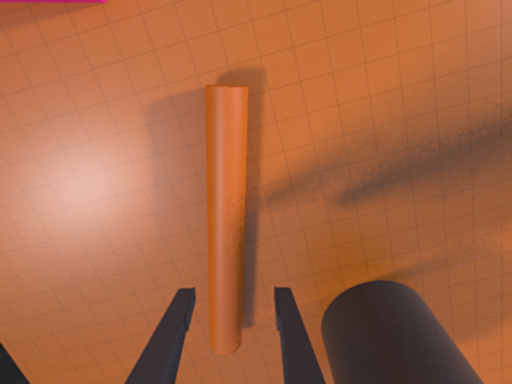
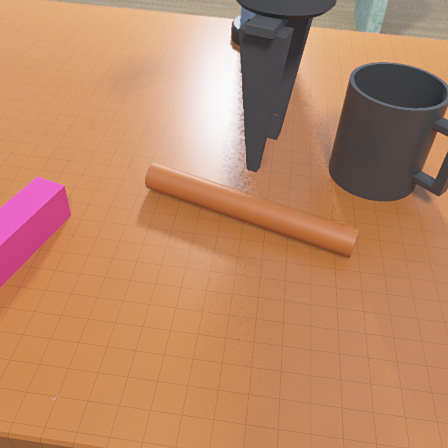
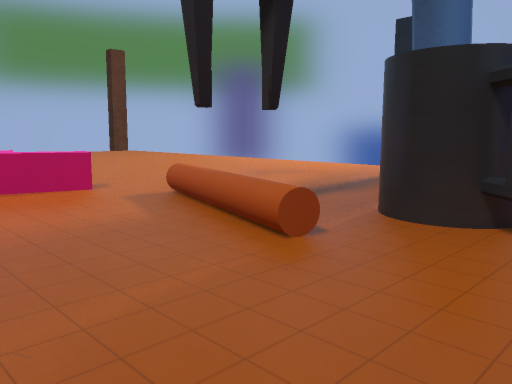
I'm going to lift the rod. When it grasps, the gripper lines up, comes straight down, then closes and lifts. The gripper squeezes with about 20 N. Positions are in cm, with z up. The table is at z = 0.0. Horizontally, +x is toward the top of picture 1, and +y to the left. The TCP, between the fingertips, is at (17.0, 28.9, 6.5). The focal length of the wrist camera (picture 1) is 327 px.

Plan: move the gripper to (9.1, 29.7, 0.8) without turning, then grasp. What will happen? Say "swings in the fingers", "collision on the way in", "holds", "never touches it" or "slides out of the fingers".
holds

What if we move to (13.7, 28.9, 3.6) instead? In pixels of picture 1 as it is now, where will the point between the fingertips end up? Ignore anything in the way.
(238, 306)

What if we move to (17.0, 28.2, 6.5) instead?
(248, 292)
